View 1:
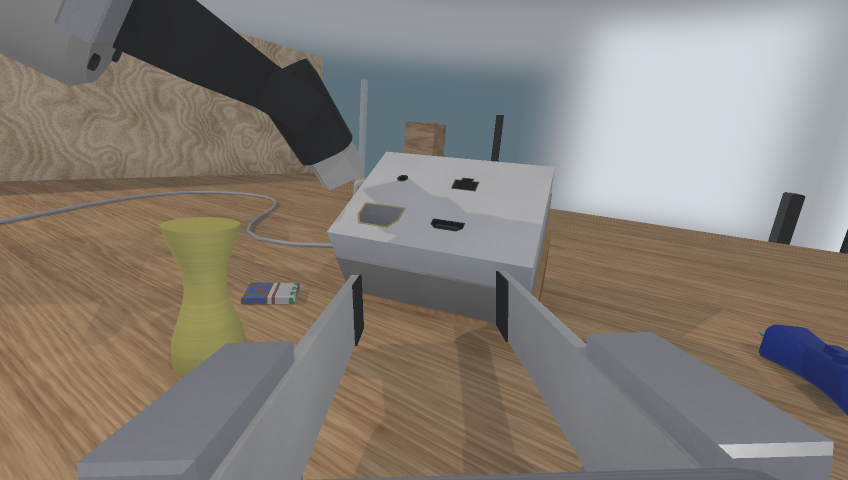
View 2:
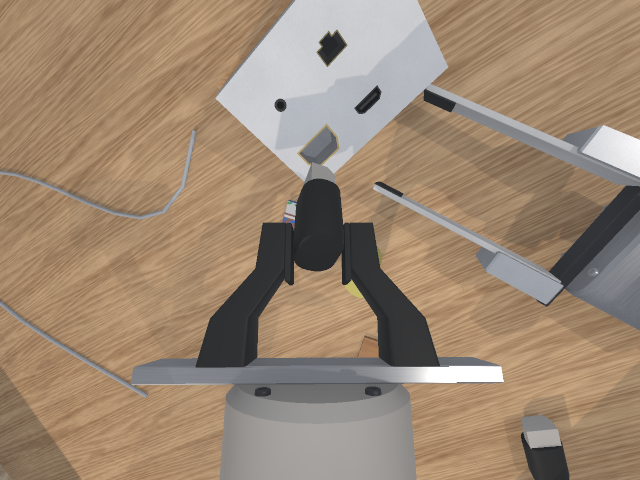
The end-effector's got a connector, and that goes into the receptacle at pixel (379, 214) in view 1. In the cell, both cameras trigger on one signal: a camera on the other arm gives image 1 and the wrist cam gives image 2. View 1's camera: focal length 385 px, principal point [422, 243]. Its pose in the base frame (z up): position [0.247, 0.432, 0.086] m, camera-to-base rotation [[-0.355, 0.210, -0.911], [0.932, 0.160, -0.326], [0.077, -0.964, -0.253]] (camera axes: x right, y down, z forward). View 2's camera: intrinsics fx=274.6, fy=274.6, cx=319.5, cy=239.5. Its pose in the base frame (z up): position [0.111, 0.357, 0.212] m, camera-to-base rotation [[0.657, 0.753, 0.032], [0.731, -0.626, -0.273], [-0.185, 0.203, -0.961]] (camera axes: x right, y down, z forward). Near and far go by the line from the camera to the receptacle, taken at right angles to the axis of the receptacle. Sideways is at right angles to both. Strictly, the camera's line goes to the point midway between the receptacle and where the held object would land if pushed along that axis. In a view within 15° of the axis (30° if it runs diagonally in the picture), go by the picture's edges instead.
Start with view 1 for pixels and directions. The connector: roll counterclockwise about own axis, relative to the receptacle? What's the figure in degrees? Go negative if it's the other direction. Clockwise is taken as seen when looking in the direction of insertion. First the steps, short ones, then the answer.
Across its leading end, its midline runs from [324, 186] to [364, 168]
Matched to the receptacle, that would run from [327, 180] to [361, 174]
So it's rolled about 29° counterclockwise
=> +29

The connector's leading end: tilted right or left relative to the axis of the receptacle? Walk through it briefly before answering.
Leading end at [344, 177]
20 mm back along its center line: [321, 139]
If it were straight, that would be at [331, 138]
The difference has a component of 10.8 px left
At about 2.38 px/mm, that's 10.8 / 2.38 = 4.5 mm
Its rear end leans asin(4.5 / 20) = 13° that way, so its leading end points right
=> Right

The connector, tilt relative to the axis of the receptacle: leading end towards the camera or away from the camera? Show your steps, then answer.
If it were straight, the connector would be seen about 58° from end-on
It's seen about 67° from end-on
Its rear end leans 67 - 58 = 9° away from the camera, so its leading end points towards the camera
=> Towards

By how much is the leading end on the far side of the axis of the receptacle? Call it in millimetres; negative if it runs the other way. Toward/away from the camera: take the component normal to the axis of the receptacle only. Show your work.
View 1: leading end at [344, 177], receptacle at [379, 214]
View 2: leading end at [317, 182], receptacle at [320, 148]
Let g be the gap along the axis, d the offset away from view 1's camera, and s the offset to the right in view 1
s ≈ -10.8 mm
In view 1 it looks 20.5 mm out along the axis: 0.78 g + 0.63 d + 0.02 s = 20.5
In view 2 it looks 12.9 mm out along the axis: 0.35 g - 0.65 d - 0.67 s = 12.9
Solving: g = 23.4 mm, d = 3.9 mm
=> +3.9

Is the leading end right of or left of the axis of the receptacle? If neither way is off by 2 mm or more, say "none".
Left

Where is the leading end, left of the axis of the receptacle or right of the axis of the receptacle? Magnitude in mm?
Left, 10.8 mm
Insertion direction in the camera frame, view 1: [0.12, 0.70, 0.70]
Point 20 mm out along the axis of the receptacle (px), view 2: [328, 160]
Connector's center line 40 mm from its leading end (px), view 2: [317, 237]
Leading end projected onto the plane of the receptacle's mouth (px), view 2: [310, 165]
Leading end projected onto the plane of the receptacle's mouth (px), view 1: [356, 216]

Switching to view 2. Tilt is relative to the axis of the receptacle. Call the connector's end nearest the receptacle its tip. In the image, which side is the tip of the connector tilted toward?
Right

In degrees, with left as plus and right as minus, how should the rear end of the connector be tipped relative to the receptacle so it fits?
-15°
